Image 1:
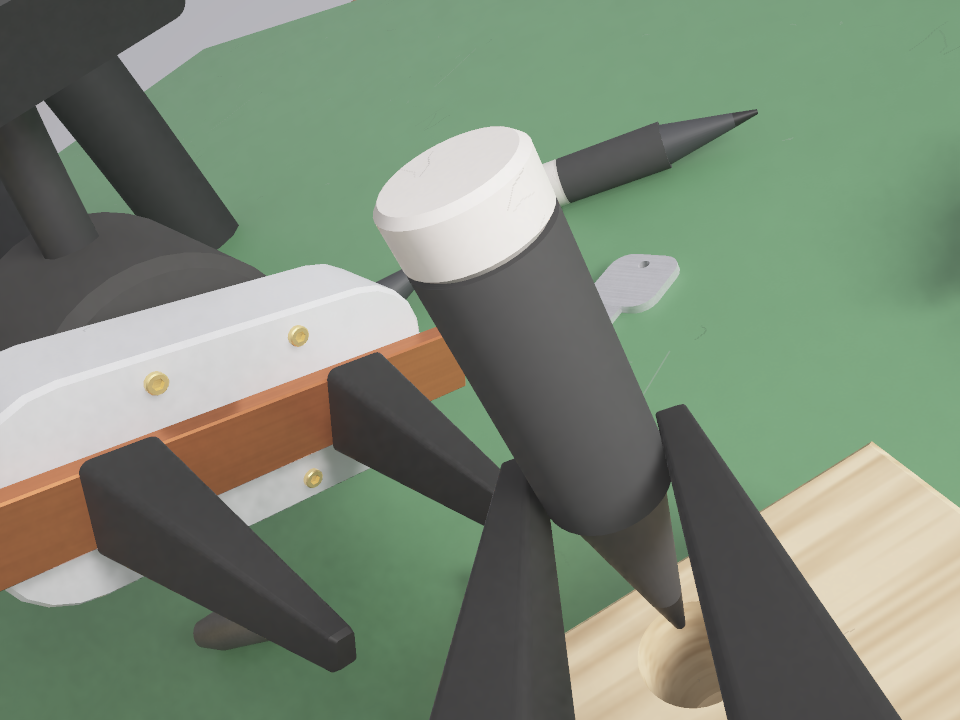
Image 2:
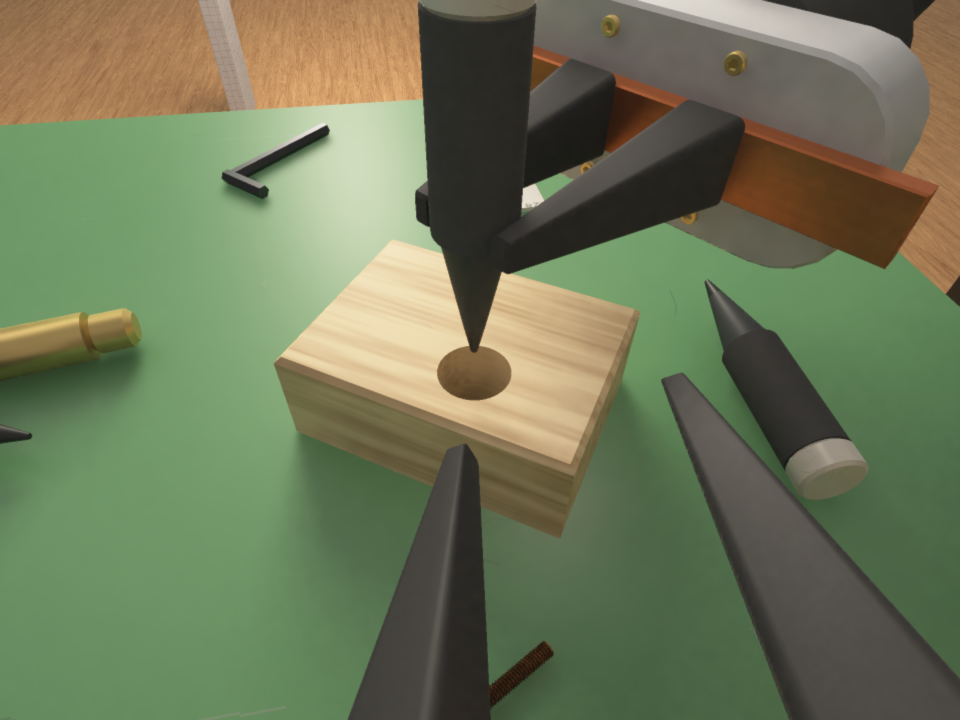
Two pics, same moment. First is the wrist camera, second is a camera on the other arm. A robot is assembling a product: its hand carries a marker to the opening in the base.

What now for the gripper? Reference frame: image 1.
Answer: It's lined up and straight, so push it straight in.

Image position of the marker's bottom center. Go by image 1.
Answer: (679, 624)

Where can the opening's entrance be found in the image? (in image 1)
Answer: (694, 652)

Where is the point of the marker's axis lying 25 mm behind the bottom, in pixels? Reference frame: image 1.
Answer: (630, 528)

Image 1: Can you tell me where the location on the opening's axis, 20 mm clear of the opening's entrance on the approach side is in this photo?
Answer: (658, 582)

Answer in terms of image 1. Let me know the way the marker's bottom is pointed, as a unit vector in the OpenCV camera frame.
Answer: [0.42, 0.73, 0.55]

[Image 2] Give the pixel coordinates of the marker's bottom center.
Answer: (474, 350)

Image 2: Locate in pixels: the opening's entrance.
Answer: (474, 371)

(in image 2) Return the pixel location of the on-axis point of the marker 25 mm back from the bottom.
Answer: (474, 270)

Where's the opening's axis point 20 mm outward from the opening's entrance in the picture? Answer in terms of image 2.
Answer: (474, 314)

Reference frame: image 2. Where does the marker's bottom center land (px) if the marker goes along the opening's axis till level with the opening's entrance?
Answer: (473, 372)

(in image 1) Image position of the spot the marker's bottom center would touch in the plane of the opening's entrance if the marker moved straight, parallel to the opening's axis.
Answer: (693, 651)
